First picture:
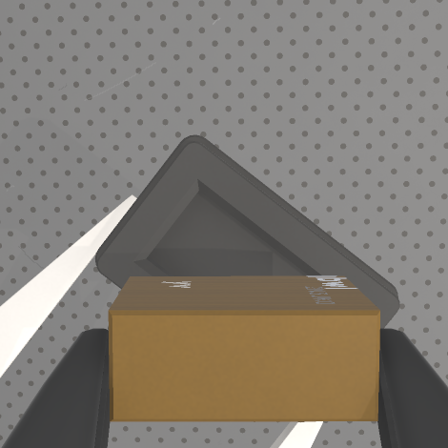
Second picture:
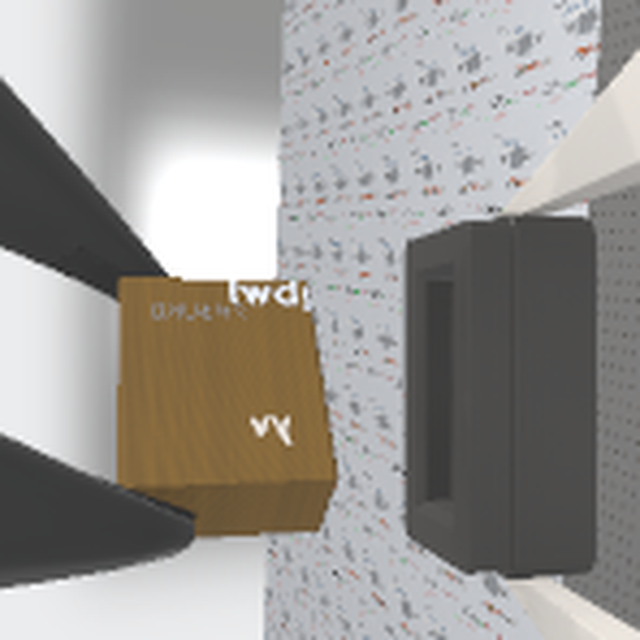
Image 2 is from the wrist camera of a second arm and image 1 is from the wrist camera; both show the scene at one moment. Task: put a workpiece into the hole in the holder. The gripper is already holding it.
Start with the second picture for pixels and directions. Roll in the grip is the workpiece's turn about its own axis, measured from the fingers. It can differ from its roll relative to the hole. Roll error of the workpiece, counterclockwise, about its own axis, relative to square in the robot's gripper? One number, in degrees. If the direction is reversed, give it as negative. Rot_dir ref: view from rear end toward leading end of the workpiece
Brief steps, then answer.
Across its leading end, its midline runs from (302, 314) to (330, 502)
Square in the fingers, that would run from (302, 314) to (330, 502)
So it's rolled about 0°
Answer: 0

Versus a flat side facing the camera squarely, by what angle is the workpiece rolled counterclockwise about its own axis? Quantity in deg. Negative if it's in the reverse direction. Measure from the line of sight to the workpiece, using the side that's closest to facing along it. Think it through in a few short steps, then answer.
Across its leading end, its midline runs from (302, 314) to (330, 502)
Square to the camera, that would run from (314, 288) to (316, 516)
So it's rolled about 35° counterclockwise
Answer: 35

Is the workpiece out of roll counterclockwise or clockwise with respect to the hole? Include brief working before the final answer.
Across its leading end, its midline runs from (302, 314) to (330, 502)
Matched to the hole, that would run from (315, 287) to (315, 515)
So it's rolled about 38° counterclockwise
Answer: Counterclockwise

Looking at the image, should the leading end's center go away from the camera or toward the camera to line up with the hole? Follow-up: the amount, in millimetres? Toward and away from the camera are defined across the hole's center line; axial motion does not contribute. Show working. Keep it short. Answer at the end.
Leading end at (315, 401), hole at (433, 393)
Gap along the axis ≈ 23.6 mm
Pushed straight in, it lands at (440, 399)
Its miss has a component of 7.2 px toward the camera
Scale that way ≈ 1.73 px/mm
Offset = 7.2 / 1.73 = 4.2 mm
Answer: Away, 4.2 mm
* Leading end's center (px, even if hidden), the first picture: (237, 319)
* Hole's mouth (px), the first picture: (248, 284)
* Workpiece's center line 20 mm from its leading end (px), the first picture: (241, 345)
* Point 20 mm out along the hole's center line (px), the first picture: (253, 302)
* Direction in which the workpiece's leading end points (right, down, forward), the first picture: [0.00, -0.10, 0.99]
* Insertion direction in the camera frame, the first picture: [0.00, -0.11, 0.99]
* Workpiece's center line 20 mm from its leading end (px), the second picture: (200, 403)
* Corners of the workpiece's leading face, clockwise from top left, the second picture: (309, 285), (339, 477), (322, 525), (296, 340)
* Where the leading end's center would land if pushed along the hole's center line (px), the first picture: (233, 296)
